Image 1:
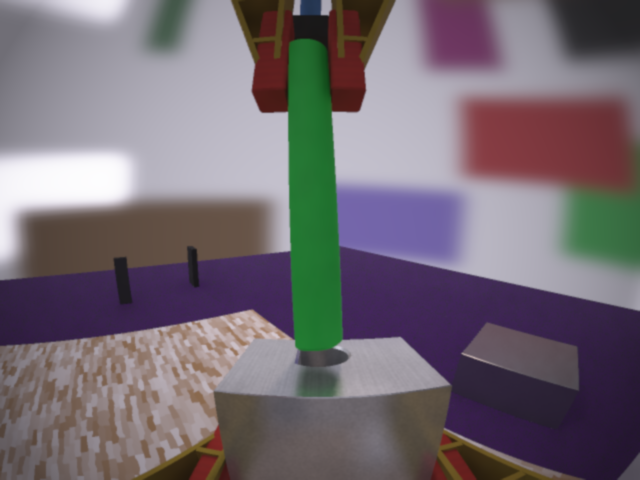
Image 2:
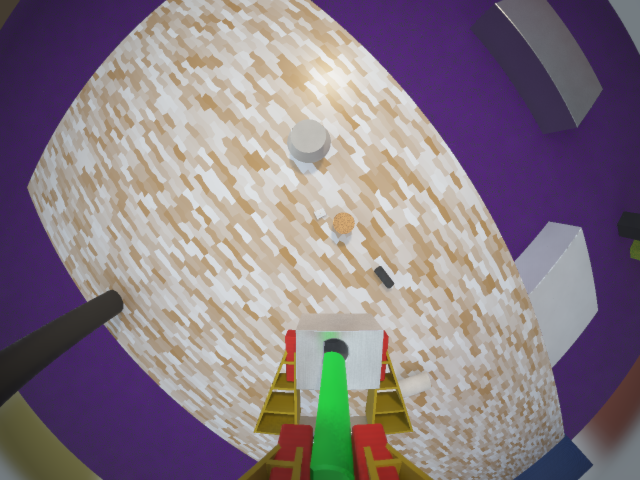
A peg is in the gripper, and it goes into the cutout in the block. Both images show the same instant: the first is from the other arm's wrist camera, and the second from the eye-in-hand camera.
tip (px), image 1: (313, 342)
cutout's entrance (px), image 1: (318, 354)
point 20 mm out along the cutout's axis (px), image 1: (318, 284)
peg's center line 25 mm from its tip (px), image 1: (309, 246)
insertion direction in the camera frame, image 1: [0.00, 1.00, -0.06]
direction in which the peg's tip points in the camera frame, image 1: [0.04, 1.00, -0.06]
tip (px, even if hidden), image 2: (331, 363)
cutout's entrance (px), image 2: (333, 353)
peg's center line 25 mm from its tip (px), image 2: (330, 384)
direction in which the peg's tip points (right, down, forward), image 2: [0.06, 0.05, 1.00]
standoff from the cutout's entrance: 4.9 mm
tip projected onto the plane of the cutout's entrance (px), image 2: (331, 359)
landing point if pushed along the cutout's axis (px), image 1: (313, 359)
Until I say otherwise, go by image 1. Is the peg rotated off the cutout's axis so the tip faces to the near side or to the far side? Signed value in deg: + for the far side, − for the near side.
0.0
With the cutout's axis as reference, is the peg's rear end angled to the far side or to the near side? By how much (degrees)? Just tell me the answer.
0.0°
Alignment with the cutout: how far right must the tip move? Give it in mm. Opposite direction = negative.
1.1
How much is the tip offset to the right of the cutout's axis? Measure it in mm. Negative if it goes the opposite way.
-1.1
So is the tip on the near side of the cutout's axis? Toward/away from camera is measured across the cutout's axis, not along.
yes
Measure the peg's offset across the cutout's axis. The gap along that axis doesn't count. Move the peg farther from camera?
Yes
